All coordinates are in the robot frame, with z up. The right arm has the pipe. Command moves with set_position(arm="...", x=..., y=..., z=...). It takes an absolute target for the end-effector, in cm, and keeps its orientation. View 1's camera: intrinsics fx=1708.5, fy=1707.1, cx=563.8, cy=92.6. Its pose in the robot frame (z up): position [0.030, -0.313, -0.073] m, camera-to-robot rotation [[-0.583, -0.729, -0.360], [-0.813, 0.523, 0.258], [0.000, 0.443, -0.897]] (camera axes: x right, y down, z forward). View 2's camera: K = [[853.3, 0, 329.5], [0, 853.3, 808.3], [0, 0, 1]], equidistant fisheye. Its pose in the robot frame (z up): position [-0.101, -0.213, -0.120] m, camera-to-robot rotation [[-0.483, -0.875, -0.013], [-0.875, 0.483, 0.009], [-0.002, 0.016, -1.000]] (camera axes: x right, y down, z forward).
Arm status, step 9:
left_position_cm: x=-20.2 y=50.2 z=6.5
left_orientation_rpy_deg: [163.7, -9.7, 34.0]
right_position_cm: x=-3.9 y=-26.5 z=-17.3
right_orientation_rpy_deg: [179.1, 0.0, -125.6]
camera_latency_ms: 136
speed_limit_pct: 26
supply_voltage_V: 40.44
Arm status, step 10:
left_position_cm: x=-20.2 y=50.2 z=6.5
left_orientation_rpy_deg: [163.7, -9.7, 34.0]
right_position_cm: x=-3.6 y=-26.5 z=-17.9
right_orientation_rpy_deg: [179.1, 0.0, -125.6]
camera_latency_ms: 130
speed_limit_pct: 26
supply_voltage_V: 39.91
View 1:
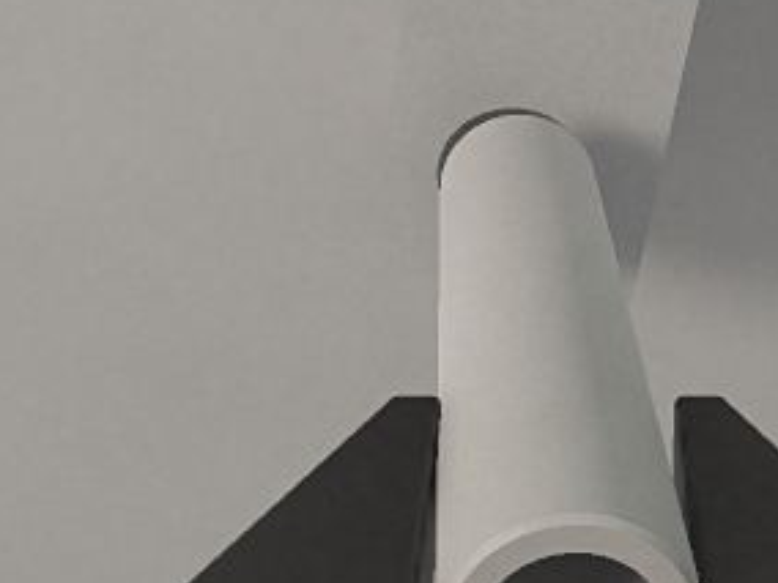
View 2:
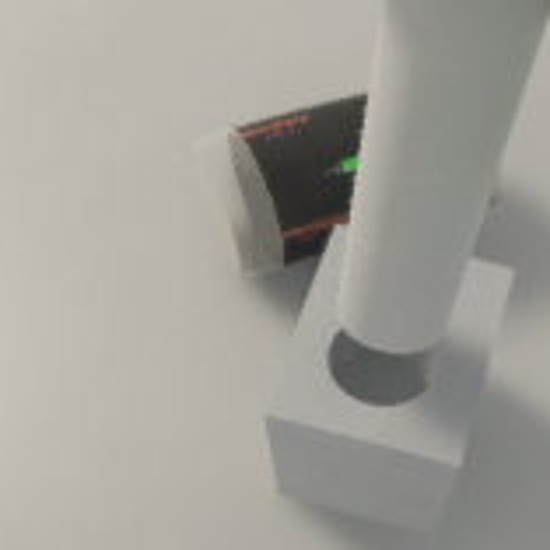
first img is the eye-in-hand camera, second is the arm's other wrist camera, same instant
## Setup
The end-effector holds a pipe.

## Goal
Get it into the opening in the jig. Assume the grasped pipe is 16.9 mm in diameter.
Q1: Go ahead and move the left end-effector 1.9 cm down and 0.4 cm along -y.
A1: set_position(arm="left", x=-20.2, y=49.8, z=4.6)

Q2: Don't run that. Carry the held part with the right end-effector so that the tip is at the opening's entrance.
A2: set_position(arm="right", x=-3.8, y=-26.2, z=-18.8)
